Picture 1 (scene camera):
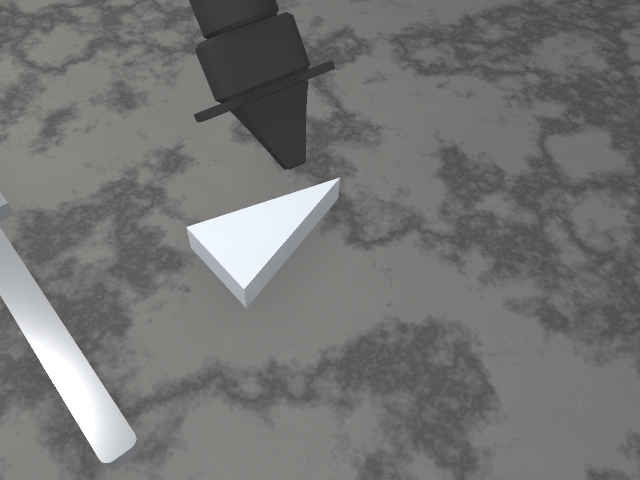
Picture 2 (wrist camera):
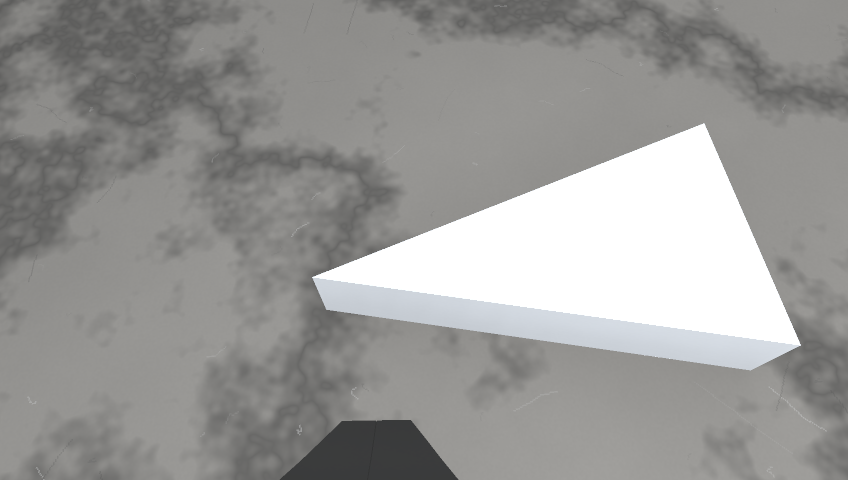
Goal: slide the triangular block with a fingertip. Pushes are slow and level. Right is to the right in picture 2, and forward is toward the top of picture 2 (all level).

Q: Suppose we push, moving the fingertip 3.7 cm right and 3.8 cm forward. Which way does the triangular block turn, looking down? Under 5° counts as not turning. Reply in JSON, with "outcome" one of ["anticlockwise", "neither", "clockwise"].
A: {"outcome": "clockwise"}

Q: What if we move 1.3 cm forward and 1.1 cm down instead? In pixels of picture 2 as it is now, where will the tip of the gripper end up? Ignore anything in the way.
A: (382, 385)
